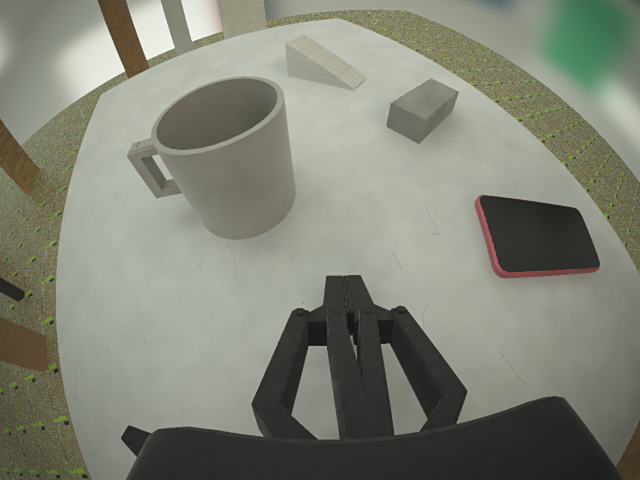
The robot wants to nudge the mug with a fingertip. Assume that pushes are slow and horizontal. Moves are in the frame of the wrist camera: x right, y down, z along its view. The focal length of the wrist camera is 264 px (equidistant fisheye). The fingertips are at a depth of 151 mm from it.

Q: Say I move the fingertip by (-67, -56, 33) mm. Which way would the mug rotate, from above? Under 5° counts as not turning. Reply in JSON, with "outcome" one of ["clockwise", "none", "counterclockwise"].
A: {"outcome": "none"}
